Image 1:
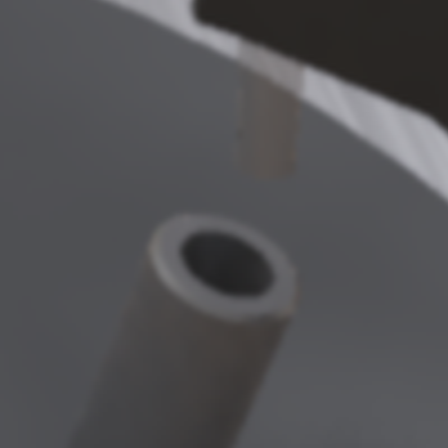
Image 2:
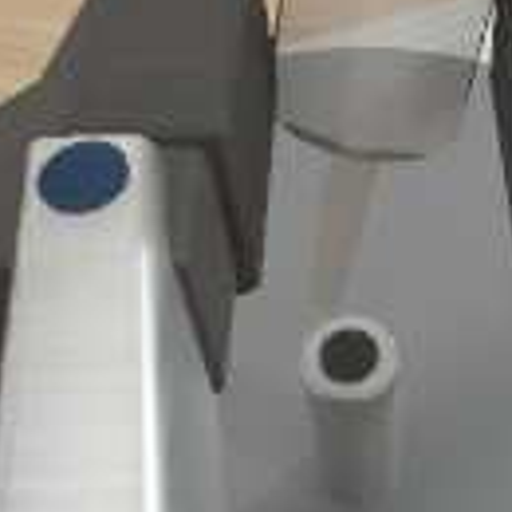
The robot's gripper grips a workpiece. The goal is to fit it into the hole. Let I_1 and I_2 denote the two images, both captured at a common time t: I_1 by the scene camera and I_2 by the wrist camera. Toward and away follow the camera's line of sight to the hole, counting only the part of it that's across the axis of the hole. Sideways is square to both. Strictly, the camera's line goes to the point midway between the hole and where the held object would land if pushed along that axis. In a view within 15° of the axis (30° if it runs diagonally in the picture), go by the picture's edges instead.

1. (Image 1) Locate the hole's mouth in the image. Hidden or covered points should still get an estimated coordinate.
x=227, y=264

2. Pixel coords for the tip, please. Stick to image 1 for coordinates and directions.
x=264, y=167

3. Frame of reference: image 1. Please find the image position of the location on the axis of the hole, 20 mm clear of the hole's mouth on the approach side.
x=326, y=32

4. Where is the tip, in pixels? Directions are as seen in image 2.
x=325, y=296

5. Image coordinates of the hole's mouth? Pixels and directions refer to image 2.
x=348, y=355

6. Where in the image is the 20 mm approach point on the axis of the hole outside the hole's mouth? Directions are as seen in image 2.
x=336, y=232

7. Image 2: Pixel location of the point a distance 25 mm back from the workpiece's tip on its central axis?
x=373, y=57

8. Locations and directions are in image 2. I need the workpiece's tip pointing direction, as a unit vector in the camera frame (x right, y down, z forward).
[-0.19, 0.86, 0.47]

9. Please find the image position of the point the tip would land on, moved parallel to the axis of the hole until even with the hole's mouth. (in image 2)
x=331, y=351

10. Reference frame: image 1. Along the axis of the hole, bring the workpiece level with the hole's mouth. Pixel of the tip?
x=217, y=278

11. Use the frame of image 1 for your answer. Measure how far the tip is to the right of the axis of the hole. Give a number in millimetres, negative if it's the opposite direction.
0

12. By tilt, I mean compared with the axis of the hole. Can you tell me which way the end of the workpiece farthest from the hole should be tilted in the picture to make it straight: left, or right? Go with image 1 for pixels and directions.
Right

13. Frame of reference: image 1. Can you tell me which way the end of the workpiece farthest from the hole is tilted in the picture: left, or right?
Left

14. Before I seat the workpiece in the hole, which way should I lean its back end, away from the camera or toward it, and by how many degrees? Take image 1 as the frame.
Toward the camera, by 10 degrees.

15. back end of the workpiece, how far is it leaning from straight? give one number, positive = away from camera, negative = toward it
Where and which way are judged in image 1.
+10°

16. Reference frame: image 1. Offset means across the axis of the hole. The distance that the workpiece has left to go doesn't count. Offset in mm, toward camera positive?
2 mm

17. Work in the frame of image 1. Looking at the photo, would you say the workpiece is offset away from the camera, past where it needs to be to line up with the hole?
No
